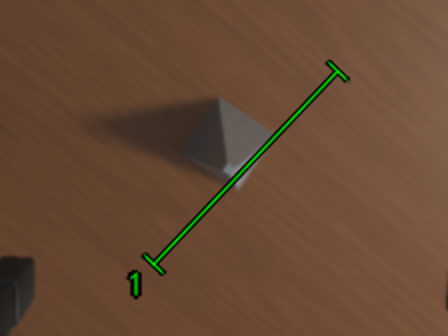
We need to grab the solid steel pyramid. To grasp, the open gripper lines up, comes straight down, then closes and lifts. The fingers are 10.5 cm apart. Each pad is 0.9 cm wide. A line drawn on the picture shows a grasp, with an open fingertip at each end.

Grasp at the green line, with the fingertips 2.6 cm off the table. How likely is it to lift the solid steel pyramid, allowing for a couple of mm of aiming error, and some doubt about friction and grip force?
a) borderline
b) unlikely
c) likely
c
